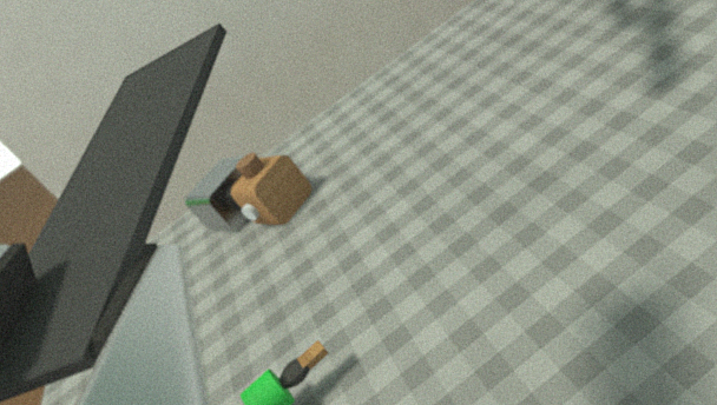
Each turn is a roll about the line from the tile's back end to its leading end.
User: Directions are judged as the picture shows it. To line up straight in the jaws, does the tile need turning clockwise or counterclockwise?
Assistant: Clockwise
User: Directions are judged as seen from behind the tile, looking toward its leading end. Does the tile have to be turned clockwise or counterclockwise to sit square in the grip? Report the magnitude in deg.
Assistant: 31 degrees clockwise
